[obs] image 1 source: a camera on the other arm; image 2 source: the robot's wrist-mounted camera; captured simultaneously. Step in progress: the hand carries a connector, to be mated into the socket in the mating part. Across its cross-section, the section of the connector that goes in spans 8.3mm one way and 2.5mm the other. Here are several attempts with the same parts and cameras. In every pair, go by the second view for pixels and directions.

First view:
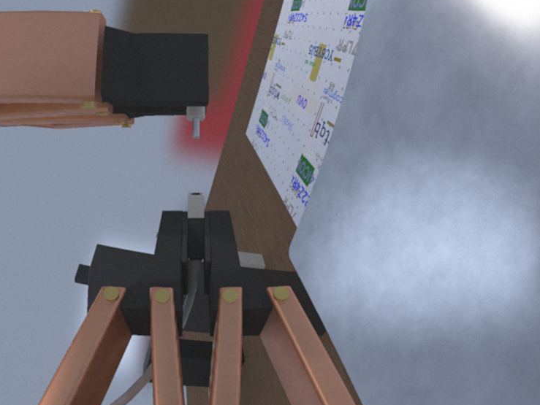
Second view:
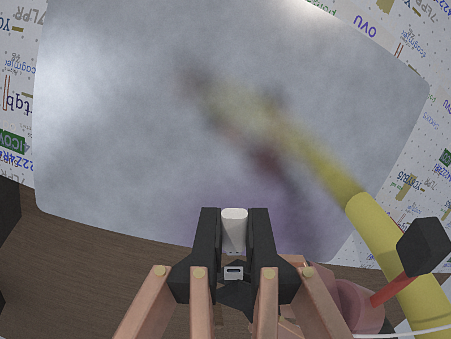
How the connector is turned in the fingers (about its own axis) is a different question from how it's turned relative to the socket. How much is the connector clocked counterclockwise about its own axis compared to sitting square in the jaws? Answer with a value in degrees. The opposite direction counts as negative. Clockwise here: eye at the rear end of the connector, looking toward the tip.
0

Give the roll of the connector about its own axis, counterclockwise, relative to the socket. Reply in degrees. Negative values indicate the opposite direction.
0

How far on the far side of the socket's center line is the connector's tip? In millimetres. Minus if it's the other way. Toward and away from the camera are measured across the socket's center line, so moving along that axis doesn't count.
0
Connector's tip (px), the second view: (233, 253)
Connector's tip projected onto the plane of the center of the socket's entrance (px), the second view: (233, 270)

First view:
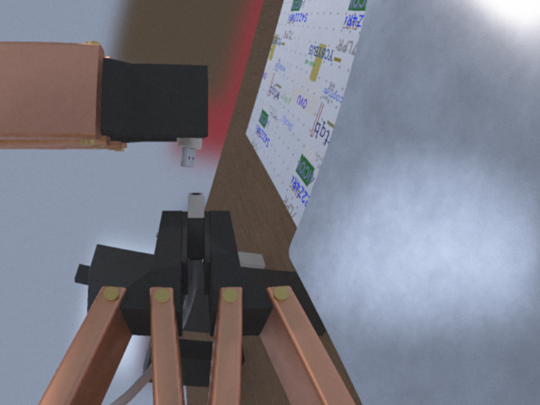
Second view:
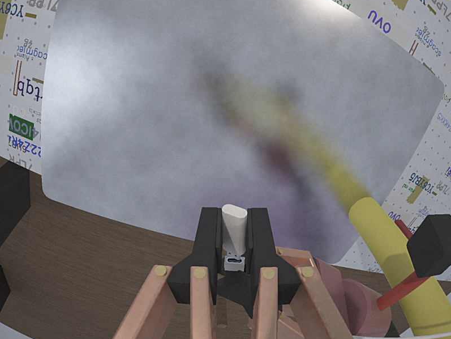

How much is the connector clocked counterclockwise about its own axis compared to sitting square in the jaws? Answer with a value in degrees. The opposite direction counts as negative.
-27

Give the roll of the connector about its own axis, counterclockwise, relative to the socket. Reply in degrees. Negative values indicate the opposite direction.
-23

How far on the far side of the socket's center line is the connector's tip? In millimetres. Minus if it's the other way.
-3
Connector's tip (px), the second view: (233, 256)
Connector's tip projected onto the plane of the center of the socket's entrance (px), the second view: (233, 264)

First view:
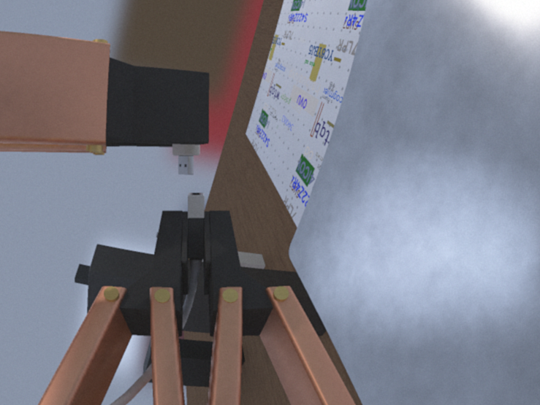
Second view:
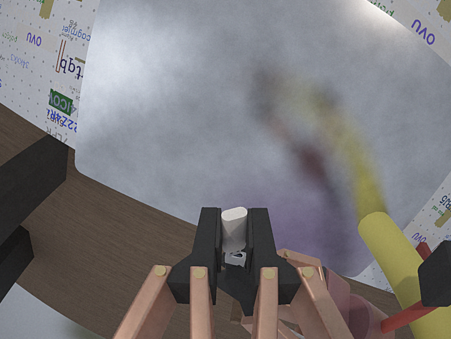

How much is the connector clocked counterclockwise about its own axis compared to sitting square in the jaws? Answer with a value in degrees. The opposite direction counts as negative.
20

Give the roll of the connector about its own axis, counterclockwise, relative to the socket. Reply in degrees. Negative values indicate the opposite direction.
35

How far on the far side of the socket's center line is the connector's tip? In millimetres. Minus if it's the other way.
-4
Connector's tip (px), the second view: (233, 253)
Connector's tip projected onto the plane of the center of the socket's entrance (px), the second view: (233, 259)

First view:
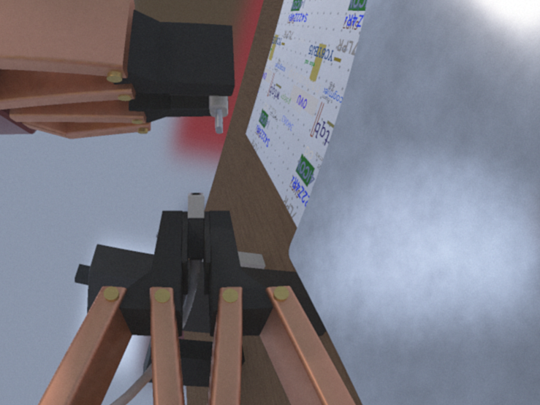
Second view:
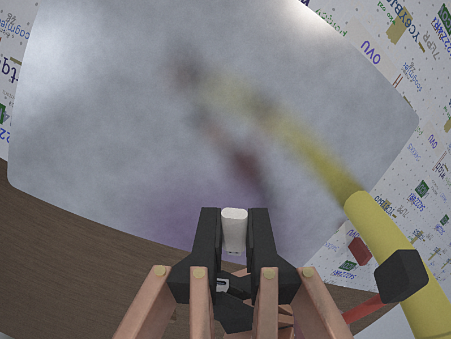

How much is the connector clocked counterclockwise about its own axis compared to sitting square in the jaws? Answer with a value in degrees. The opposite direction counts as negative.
-6

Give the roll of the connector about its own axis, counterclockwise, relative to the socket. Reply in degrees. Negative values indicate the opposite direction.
-6

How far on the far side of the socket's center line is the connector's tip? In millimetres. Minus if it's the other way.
9
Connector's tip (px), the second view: (233, 253)
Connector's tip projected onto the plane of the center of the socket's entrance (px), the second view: (226, 271)

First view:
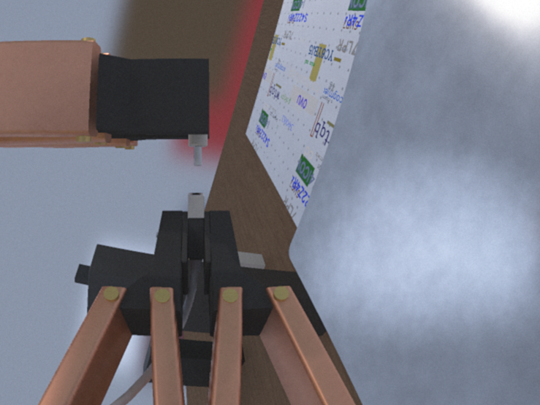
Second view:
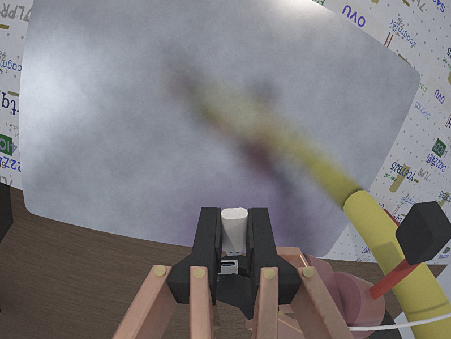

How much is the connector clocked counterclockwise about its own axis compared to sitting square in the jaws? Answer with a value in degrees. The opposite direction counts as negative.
4

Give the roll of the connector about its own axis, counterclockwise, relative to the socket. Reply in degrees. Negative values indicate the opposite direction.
2

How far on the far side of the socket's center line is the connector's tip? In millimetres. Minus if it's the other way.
1
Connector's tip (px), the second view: (233, 253)
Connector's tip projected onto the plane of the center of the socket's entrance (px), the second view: (233, 262)

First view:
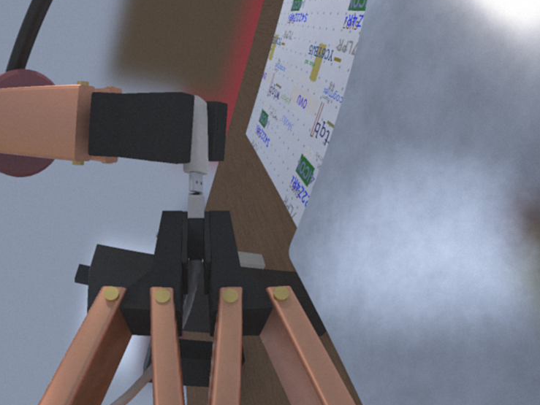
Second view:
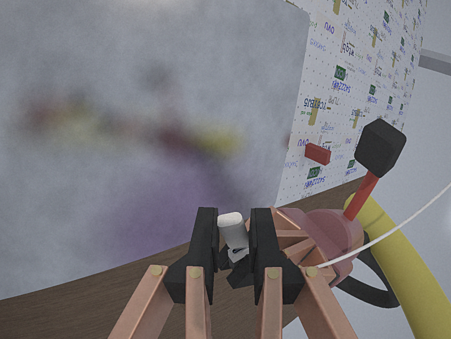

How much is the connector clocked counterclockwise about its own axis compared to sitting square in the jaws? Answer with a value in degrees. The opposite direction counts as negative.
8

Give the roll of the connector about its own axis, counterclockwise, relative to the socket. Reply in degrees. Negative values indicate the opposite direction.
-26

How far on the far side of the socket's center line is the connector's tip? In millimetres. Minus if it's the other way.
1
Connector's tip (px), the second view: (241, 246)
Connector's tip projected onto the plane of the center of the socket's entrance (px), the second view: (241, 247)
